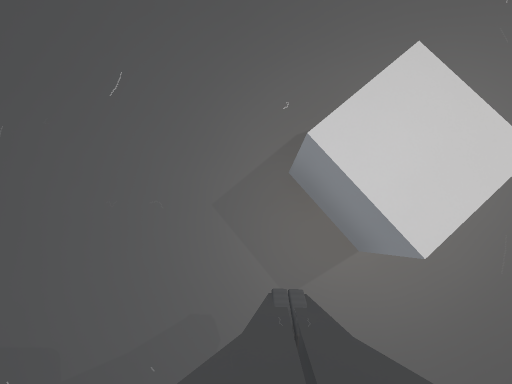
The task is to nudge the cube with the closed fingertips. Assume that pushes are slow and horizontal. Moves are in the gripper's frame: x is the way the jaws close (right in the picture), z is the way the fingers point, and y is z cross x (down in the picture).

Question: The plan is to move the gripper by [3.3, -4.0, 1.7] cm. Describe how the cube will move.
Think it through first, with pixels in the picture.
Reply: The push goes from [286, 308] to [381, 180].
In the picture, it goes mostly up.
The center of mass is at [383, 164]. Projected to the push's height, it's at [408, 149].
The push's line passes through the center of mass.
Pushing up, through the center of mass, slides it with almost no turn.
Answer: It slides along with almost no turn.

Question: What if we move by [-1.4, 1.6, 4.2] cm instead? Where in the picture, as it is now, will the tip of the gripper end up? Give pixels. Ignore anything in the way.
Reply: [248, 280]

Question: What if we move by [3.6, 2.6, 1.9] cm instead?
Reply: [365, 337]

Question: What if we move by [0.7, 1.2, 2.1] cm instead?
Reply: [297, 300]
